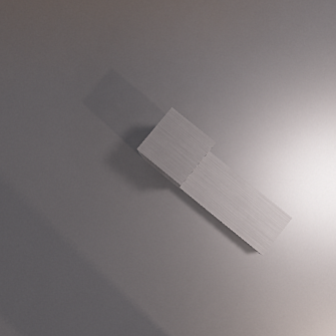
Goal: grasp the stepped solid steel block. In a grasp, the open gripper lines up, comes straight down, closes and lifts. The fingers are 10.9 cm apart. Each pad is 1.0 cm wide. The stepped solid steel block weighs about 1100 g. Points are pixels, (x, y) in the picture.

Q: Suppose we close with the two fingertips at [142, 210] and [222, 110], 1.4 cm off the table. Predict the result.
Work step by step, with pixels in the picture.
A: Way in: clear.
The fingers overlap it by 3.7 cm from their tips.
Width at the pads: 3.9 cm
Once gripped, the pads press on it head-on.
Weight: about 1100 g
Center of mass: [199, 172], 1.7 cm horizontally from the middle of where it's gripped
The pads can hold that.
Answer: It's held firmly, and lifts cleanly.
